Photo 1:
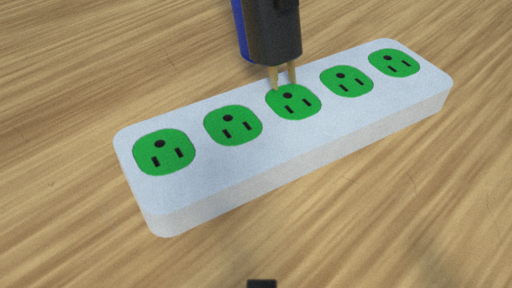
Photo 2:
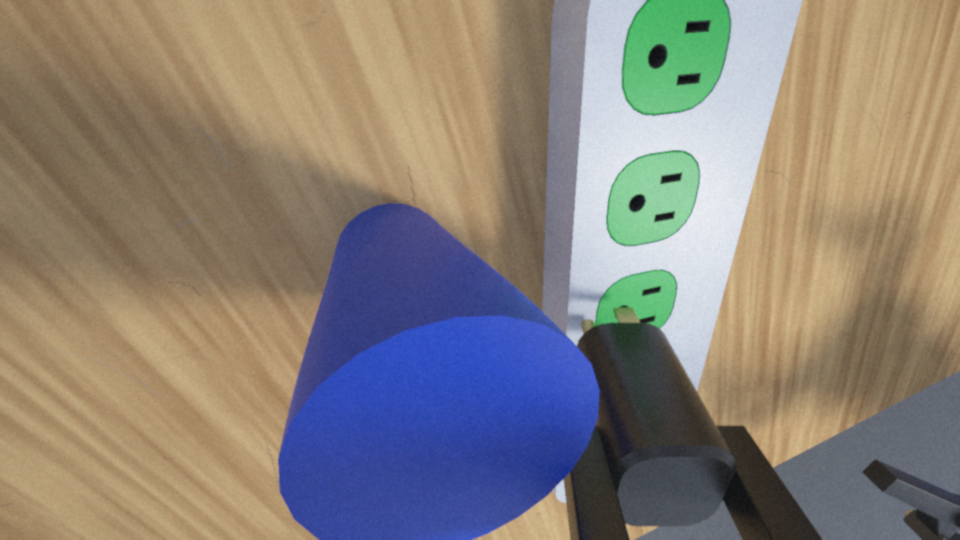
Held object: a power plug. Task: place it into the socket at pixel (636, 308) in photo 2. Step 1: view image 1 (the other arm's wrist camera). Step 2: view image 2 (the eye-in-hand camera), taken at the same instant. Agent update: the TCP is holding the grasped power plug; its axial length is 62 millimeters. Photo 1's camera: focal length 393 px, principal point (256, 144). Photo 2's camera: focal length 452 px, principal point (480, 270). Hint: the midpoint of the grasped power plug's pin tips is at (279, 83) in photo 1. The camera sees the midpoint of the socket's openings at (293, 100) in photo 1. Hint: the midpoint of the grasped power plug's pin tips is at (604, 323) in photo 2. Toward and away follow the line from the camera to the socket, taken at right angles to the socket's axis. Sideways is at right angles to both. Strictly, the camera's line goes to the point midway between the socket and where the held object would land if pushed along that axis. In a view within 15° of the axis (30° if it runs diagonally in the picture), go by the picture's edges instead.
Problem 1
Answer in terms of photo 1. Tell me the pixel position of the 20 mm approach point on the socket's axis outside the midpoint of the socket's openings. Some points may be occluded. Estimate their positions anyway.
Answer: (295, 73)

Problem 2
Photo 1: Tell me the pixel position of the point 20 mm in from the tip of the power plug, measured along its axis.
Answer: (275, 52)

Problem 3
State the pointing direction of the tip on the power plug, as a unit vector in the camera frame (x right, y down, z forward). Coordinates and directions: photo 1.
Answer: [0.15, 0.84, 0.52]

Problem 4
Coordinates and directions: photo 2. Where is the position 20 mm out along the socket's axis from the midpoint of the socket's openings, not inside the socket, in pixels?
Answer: (673, 342)

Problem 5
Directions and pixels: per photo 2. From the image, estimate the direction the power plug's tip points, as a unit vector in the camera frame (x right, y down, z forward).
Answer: [0.00, -0.51, 0.86]

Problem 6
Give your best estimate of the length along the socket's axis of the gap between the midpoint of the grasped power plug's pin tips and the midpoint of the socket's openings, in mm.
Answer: 3.3

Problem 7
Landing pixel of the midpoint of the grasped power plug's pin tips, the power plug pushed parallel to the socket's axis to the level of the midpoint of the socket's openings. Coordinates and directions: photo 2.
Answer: (599, 318)

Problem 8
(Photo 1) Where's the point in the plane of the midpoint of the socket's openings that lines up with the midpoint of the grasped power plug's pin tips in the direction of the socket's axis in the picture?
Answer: (279, 87)

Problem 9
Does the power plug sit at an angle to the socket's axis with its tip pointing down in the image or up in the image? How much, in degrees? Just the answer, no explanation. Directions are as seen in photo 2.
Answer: 13 degrees up

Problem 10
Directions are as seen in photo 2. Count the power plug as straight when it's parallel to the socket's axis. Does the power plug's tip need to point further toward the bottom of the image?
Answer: Yes

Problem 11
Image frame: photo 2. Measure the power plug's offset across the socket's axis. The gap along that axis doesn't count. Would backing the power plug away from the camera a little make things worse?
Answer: No

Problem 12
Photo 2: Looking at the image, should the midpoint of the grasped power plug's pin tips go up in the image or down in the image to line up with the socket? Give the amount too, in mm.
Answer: 11.4 mm up

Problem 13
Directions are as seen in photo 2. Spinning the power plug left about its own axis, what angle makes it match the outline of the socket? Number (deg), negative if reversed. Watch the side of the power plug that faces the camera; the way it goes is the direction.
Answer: 2

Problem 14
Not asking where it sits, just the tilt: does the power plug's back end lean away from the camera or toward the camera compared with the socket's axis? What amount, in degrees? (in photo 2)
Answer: 11 degrees toward

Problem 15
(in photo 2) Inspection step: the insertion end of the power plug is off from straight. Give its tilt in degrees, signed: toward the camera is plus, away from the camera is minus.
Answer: -11°
